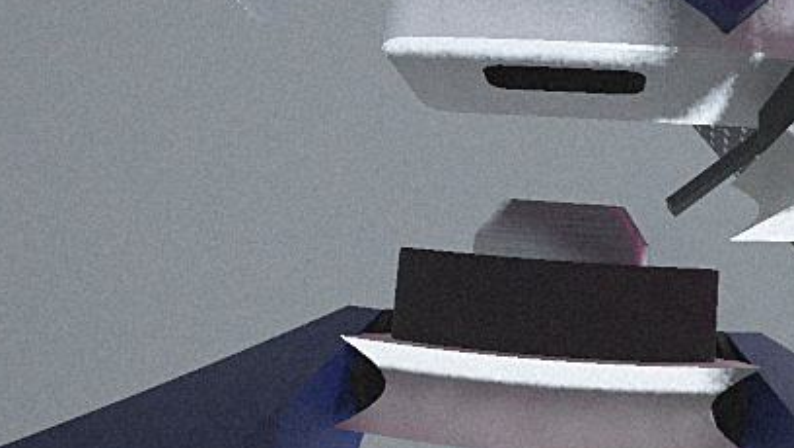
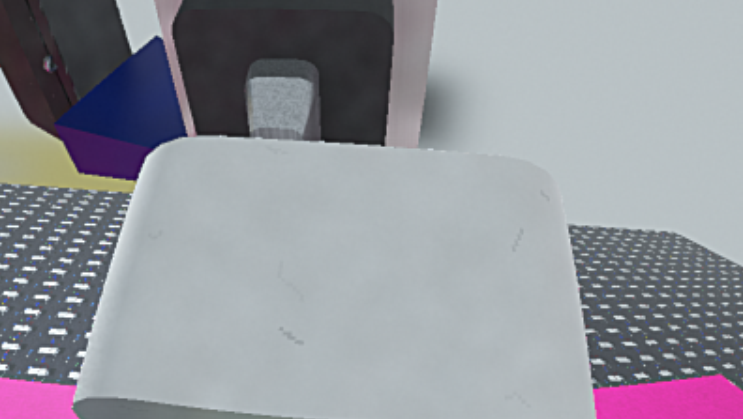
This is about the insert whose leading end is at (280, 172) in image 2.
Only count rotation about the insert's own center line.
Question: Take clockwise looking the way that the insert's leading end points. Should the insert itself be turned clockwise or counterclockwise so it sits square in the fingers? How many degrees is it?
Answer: clockwise, 2 degrees
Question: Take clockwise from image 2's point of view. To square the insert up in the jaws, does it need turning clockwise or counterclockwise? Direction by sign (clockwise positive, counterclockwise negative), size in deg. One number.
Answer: -2
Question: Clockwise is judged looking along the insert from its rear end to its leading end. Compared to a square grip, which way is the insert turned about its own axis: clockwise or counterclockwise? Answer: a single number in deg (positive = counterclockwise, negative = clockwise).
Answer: 2
